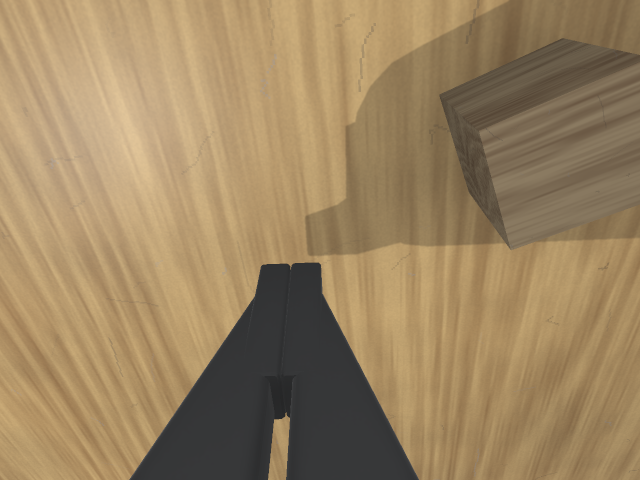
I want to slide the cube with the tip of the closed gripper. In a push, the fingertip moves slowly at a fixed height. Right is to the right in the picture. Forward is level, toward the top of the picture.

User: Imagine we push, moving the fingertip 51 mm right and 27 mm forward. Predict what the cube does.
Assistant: It slides, and turns counterclockwise by about 25° (seen from above).
